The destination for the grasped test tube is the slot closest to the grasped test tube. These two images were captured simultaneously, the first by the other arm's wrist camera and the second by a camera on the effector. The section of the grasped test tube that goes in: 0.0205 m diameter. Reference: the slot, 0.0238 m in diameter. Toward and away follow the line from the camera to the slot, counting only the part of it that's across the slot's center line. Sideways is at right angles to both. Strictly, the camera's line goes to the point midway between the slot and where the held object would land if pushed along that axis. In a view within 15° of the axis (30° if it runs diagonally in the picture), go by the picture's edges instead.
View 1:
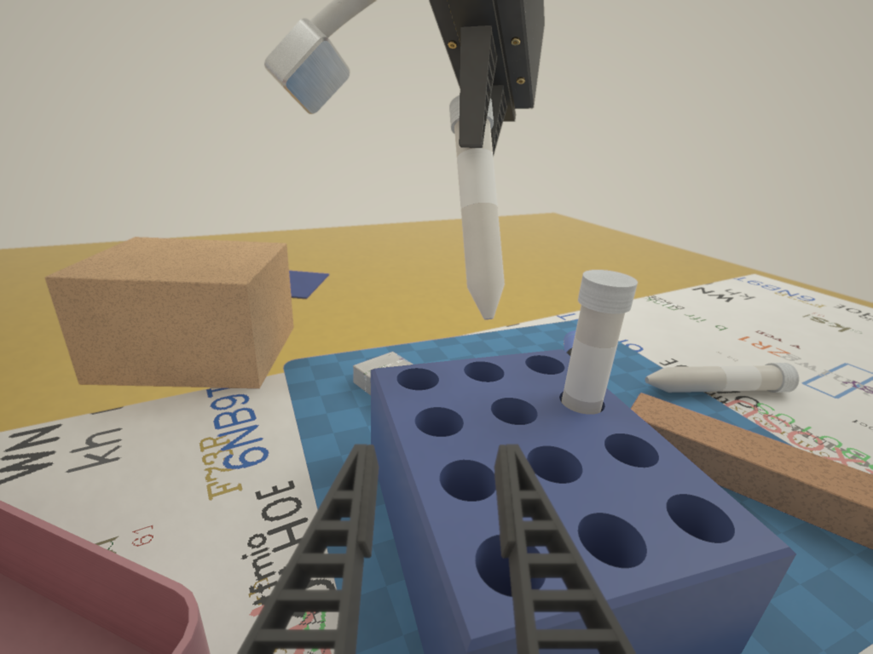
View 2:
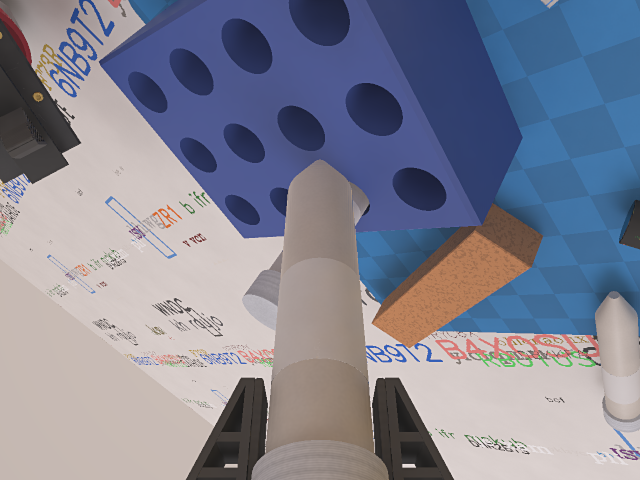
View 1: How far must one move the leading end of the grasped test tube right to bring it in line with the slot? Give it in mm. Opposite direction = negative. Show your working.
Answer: Tip at (488, 318), slot at (484, 371)
Gap along the axis ≈ 35.2 mm
Pushed straight in, it lands at (482, 374)
Its miss has a component of 1.4 px left
Scale that way ≈ 1.73 px/mm
Offset = 1.4 / 1.73 = 0.8 mm
Answer: 0.8
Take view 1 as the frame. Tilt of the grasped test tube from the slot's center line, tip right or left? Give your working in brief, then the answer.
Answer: Tip at (488, 318)
50 mm back along its center line: (481, 230)
If it were straight, that would be at (499, 227)
The difference has a component of 18.5 px left
At about 1.9 px/mm, that's 18.5 / 1.9 = 9.7 mm
Its tail end leans asin(9.7 / 50) = 11° that way, so its tip points right
Answer: right
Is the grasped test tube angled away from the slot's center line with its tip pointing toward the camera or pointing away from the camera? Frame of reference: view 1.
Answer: toward
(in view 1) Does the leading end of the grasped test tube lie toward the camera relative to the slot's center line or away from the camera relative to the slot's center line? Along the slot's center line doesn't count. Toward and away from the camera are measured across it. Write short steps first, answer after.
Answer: View 1: tip at (488, 318), slot at (484, 371)
View 2: tip at (320, 166), slot at (373, 110)
Let g be the gap along the axis, d the offset away from view 1's camera, and s the offset to the right in view 1
s ≈ -0.8 mm
In view 1 it looks 28.6 mm out along the axis: 0.87 g + 0.5 d = 28.6
In view 2 it looks -3.6 mm across the axis (right is positive): 0.83 d + 0.55 s = -3.6
Solving: g = 35.1 mm, d = -3.8 mm
Answer: toward
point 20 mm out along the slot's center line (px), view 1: (487, 340)
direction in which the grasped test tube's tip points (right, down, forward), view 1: [0.07, 0.99, -0.12]
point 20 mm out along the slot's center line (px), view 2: (349, 143)
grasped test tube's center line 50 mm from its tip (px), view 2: (320, 258)
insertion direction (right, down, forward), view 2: [0.48, -0.71, 0.52]
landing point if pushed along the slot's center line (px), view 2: (364, 106)
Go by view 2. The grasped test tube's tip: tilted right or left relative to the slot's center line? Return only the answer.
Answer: left
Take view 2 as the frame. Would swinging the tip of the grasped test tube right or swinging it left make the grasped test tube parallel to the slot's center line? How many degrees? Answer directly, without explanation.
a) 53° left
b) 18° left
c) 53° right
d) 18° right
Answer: d
